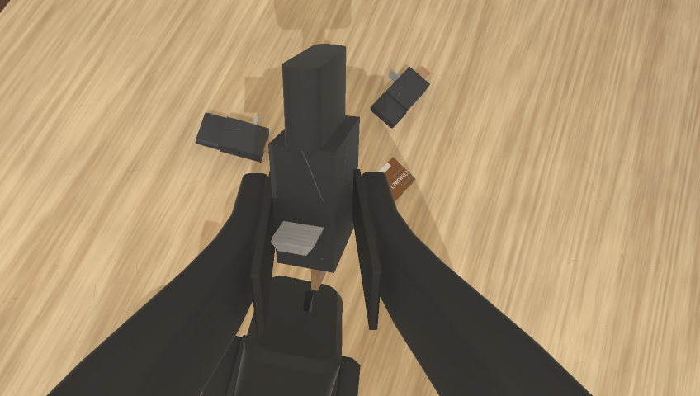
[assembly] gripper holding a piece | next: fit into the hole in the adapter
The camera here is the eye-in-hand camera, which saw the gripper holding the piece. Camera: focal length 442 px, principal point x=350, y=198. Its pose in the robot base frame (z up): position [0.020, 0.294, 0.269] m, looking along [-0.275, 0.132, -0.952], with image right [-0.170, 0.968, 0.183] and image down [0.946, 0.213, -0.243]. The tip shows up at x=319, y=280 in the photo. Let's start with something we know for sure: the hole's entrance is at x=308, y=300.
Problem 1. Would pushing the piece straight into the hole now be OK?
No. Swing the piece's back end 12° right and 7° away from the camera, pivoting on its tip. Roll it 14° counterclockwise, as seen from its back end. Move the piece 1.4 mm left and 6.3 mm away from the camera. Then push it straight in.

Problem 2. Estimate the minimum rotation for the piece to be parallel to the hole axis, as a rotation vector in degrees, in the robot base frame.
[-8, -5, -10]

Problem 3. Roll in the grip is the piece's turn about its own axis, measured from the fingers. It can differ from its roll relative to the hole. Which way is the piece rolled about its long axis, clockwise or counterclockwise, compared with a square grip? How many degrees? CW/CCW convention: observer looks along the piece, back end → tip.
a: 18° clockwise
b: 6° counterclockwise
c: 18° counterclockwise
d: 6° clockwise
a

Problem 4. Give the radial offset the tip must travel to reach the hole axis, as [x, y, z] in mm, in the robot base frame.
[-4.1, -0.7, -5.0]

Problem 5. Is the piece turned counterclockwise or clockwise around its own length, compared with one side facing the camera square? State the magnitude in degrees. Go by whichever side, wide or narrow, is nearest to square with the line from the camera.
clockwise, 18°
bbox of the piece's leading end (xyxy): [311, 270, 326, 290]
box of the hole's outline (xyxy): [302, 290, 313, 312]
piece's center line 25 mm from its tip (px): x=318, y=196
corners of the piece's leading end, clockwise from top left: x=321, y=270, x=326, y=271, x=317, y=290, x=311, y=289
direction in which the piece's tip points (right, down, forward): [-0.03, 0.87, 0.50]
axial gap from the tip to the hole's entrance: 12.0 mm
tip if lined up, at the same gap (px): x=317, y=265
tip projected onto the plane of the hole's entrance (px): x=309, y=316
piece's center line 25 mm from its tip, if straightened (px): x=342, y=194
